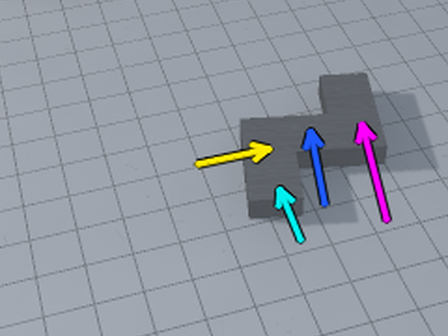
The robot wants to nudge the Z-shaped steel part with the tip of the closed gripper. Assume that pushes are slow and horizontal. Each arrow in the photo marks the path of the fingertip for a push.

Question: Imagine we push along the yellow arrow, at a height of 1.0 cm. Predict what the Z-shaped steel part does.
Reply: It slides along with almost no turn.
